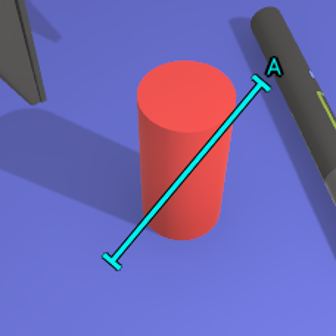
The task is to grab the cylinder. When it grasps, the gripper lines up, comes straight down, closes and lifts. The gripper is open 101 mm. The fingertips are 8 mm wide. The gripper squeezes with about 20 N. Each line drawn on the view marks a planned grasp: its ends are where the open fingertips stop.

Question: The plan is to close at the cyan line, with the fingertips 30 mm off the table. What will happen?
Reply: It's held firmly, and lifts cleanly.
